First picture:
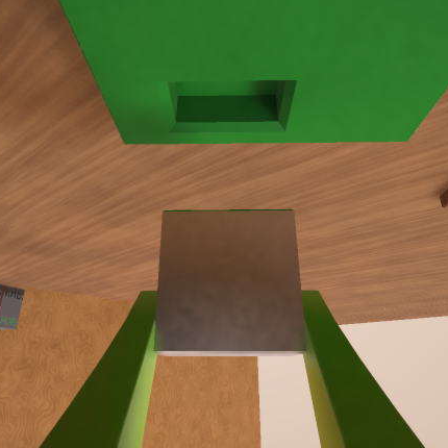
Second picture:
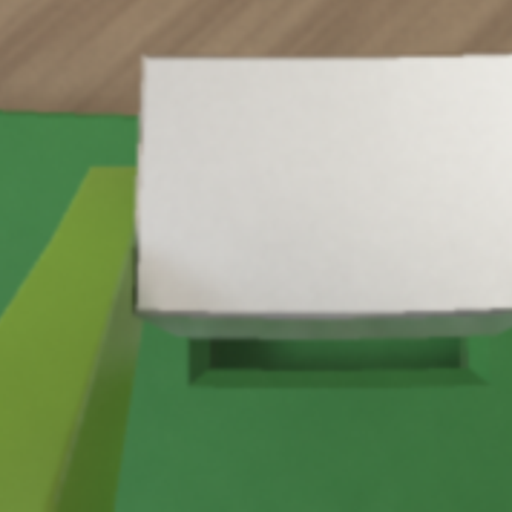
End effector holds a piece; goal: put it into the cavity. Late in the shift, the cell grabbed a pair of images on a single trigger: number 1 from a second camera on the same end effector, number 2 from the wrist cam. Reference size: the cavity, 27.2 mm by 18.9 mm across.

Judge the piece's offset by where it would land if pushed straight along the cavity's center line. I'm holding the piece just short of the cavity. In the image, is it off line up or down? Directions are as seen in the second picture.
up
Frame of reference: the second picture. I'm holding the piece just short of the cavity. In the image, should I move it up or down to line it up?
down
